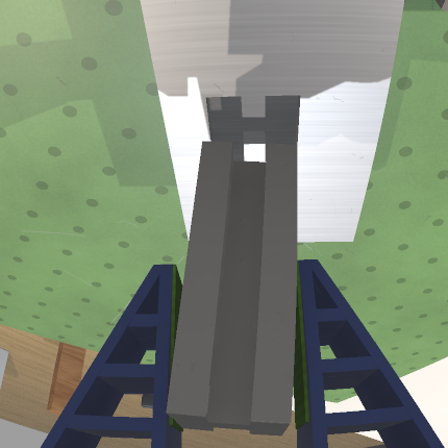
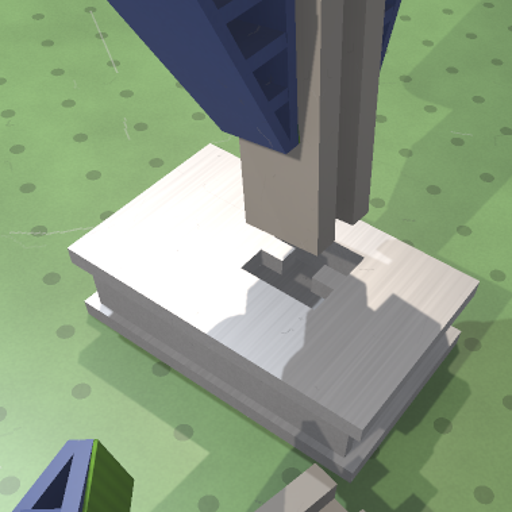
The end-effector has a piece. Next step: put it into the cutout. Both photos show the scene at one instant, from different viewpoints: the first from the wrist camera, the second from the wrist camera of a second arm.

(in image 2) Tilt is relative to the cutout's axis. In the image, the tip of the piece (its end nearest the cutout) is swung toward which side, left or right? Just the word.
right
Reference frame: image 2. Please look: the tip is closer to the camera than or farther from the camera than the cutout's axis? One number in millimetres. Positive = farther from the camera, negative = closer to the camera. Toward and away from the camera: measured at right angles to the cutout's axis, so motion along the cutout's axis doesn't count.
1.1
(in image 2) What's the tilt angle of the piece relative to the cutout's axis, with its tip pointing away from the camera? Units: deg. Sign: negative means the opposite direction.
-6
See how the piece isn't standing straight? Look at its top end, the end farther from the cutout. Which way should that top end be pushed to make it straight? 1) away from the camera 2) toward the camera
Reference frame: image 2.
2
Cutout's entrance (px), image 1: (254, 130)
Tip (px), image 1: (249, 171)
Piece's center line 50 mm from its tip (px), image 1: (231, 414)
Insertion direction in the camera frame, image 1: [0.06, -0.81, 0.58]
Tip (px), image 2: (307, 217)
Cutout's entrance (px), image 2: (303, 262)
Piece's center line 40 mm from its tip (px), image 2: (307, 16)
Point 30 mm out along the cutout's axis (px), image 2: (311, 149)
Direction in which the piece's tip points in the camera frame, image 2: [-0.01, 0.65, 0.76]
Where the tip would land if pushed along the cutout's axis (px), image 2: (304, 259)
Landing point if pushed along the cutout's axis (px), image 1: (249, 132)
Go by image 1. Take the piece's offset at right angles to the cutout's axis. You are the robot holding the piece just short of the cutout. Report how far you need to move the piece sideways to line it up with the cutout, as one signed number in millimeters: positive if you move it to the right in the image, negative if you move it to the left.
+1.1 mm
